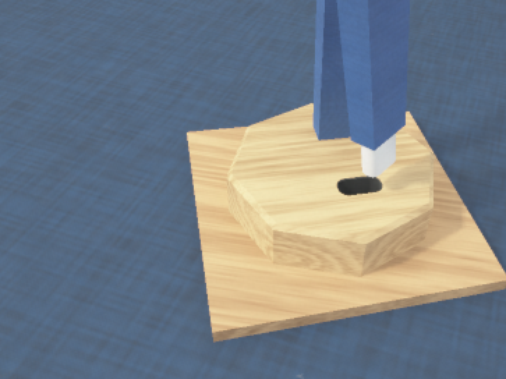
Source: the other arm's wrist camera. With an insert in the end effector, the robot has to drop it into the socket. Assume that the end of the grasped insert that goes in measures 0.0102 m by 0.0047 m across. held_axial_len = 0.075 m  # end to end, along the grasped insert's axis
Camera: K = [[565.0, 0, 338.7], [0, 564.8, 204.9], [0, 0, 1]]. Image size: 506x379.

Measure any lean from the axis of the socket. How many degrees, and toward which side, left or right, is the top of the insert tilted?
9 degrees, left

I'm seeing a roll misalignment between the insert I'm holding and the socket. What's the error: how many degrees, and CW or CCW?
35° CCW

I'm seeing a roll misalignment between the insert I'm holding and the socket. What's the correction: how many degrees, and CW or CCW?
35° CW

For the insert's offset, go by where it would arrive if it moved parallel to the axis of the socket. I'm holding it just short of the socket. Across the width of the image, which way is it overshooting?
To the right.

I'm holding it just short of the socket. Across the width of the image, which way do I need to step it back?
To the left.

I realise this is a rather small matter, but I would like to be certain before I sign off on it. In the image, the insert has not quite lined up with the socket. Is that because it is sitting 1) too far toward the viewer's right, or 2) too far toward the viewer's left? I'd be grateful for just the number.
1
